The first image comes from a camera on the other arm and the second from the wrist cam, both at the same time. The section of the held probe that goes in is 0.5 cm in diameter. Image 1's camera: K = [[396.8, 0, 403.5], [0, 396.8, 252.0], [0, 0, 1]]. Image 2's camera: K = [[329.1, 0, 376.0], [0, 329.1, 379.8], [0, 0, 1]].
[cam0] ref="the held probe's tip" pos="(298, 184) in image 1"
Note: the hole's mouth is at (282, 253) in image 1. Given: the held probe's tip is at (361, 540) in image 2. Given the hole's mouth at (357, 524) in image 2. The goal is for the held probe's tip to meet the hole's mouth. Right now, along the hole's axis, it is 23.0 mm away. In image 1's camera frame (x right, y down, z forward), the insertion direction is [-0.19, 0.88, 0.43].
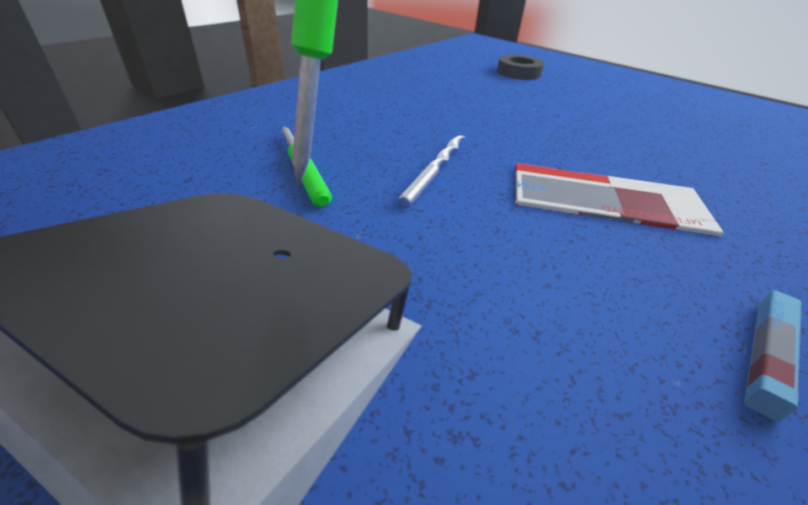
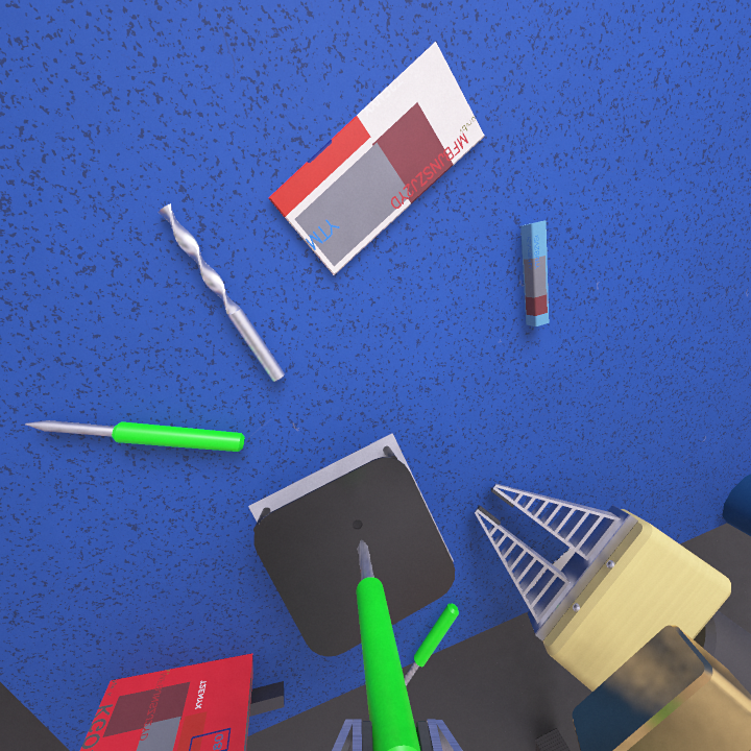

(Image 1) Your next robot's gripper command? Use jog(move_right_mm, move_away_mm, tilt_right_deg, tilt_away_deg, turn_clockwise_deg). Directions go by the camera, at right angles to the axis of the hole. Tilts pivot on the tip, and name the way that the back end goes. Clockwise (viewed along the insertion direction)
jog(-3.3, -1.2, -1, 0, 0)
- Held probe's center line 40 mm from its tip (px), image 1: (313, 34)
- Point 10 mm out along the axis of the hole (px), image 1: (284, 225)
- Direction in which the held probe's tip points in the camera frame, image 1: [-0.20, 0.89, 0.41]
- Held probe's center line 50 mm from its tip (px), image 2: (374, 616)
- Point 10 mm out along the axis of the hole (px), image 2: (358, 533)
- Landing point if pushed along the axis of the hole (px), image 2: (357, 518)
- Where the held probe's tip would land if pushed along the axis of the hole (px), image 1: (292, 252)
